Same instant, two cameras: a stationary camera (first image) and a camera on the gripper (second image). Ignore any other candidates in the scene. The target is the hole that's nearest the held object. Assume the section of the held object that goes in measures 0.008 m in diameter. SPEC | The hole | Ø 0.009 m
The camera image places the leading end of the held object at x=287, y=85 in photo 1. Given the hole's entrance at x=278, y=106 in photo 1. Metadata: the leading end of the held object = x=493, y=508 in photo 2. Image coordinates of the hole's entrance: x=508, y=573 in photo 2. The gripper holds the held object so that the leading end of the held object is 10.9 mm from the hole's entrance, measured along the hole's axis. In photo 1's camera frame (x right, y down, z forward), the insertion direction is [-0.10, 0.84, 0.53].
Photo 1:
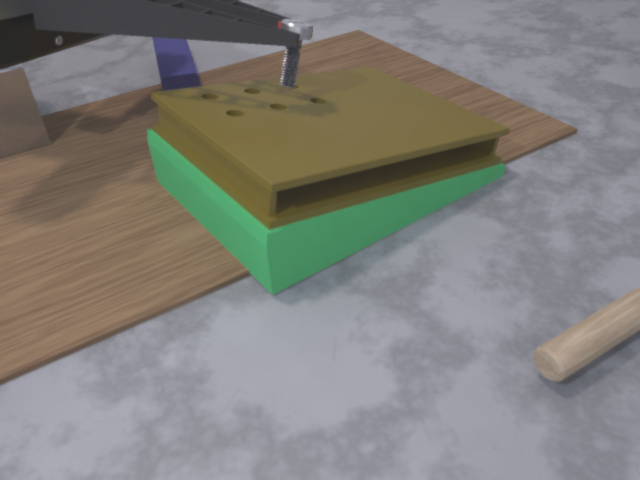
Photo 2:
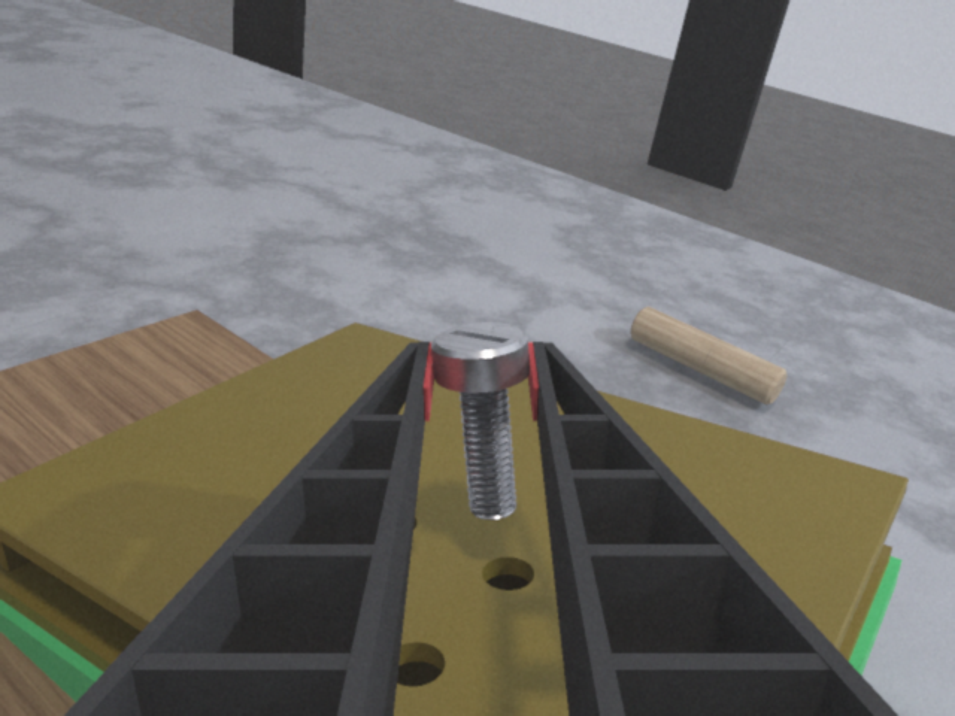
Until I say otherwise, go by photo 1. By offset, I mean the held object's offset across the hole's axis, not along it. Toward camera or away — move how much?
1.4 mm toward the camera.
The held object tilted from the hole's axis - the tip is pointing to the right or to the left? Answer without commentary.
Left
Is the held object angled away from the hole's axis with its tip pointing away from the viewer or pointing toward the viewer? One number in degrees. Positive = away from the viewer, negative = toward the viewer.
-3
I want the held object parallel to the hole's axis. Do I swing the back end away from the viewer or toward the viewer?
Toward
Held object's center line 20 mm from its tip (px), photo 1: x=293, y=45
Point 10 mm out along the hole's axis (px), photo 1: x=279, y=87
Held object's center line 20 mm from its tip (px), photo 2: x=484, y=399
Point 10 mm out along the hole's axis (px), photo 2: x=509, y=524
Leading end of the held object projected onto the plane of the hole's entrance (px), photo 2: x=492, y=561
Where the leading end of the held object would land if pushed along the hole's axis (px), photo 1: x=285, y=106
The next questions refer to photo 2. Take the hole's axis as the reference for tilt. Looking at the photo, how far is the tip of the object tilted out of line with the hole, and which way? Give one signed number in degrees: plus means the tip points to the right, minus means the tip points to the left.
4°
